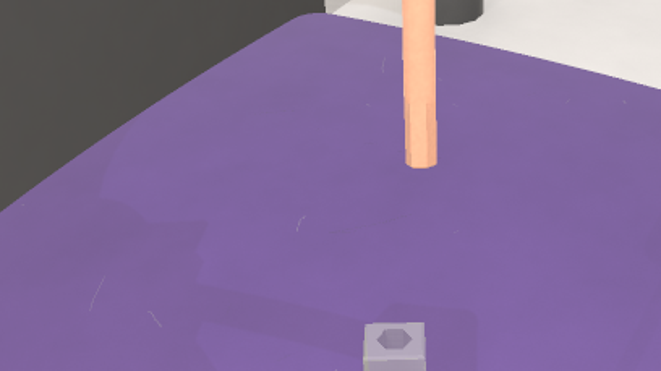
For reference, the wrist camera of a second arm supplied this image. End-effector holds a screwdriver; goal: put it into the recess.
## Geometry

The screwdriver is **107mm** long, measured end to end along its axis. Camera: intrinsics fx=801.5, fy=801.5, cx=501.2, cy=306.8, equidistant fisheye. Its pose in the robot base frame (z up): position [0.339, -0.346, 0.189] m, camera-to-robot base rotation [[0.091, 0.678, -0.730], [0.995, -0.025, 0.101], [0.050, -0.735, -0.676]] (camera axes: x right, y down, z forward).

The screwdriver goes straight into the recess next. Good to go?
Not yet. Tilt the screwdriver's tail end 13° nearer to the camera, pivoting on its tip. Roll it 9° anticlockwise, as seen from its tail end. Shift the screwdriver 5 mm to the left and 23 mm nearer to the camera. Then guide it straight in.
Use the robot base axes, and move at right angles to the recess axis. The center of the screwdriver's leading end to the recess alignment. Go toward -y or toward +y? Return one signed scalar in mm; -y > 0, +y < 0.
4
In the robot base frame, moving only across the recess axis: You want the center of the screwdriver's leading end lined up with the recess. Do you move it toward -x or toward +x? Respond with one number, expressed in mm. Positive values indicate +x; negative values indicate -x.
23
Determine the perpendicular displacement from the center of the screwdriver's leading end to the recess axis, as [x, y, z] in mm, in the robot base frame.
[23.1, -4.4, 2.0]
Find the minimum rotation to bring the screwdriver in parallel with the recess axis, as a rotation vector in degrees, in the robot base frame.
[-1, 13, 0]
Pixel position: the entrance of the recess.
(394, 339)
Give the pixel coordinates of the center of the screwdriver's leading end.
(421, 165)
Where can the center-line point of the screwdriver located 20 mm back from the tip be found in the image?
(418, 36)
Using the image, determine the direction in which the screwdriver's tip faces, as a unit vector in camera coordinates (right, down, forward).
[-0.01, 0.91, 0.42]
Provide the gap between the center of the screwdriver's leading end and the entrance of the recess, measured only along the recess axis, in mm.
15 mm
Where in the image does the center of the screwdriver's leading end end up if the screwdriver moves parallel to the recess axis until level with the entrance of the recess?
(422, 247)
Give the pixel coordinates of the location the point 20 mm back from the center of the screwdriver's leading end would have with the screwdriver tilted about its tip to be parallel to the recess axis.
(420, 42)
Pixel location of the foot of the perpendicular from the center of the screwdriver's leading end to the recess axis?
(389, 249)
